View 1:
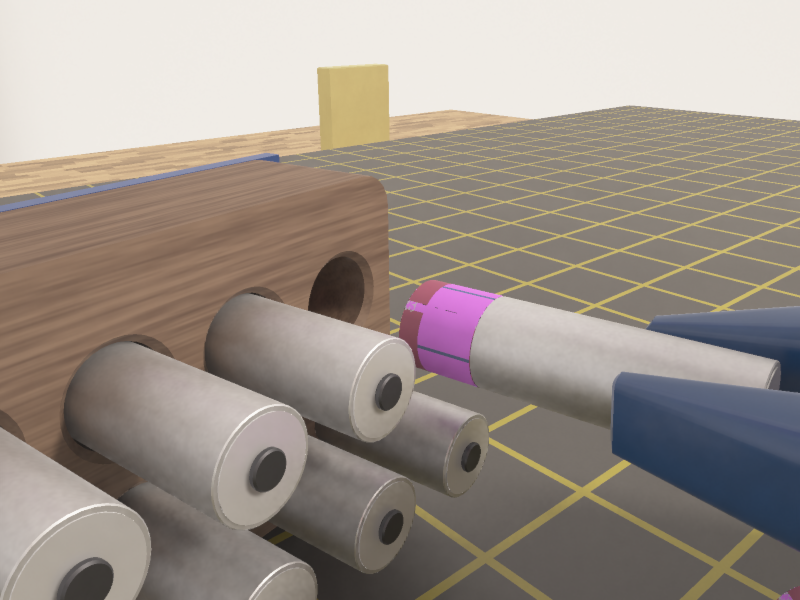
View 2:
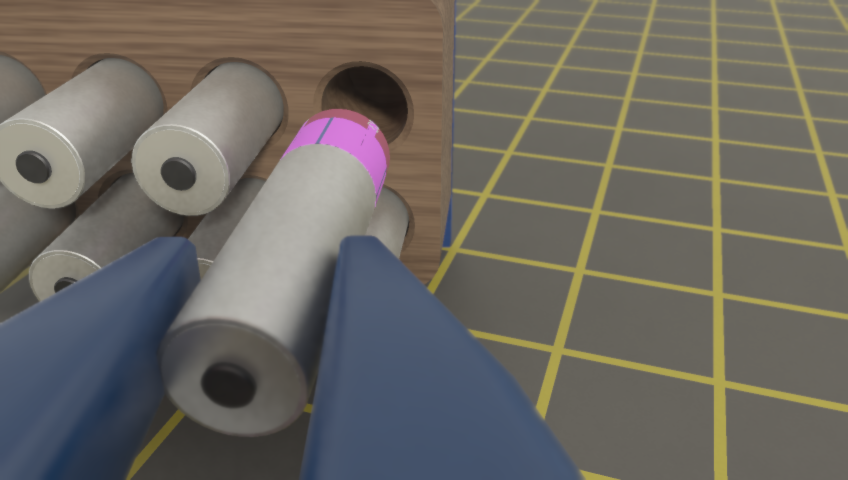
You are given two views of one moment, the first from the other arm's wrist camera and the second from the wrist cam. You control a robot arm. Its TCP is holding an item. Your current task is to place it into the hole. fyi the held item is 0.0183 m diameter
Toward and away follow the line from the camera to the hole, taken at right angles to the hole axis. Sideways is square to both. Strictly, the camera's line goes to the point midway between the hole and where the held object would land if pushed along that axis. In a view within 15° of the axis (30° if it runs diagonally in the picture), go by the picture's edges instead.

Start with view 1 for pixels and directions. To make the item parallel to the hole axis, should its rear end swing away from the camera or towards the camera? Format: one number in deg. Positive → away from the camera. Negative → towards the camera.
0.1
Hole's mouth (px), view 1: (342, 300)
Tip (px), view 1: (424, 323)
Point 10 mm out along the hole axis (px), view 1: (377, 309)
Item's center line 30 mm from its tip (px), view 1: (558, 360)
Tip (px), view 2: (342, 153)
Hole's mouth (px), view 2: (363, 111)
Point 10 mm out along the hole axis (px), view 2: (354, 129)
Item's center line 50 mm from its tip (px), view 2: (267, 306)
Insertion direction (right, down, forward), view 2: [0.11, -0.51, 0.86]
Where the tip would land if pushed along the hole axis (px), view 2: (363, 111)
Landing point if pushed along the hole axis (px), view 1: (342, 300)
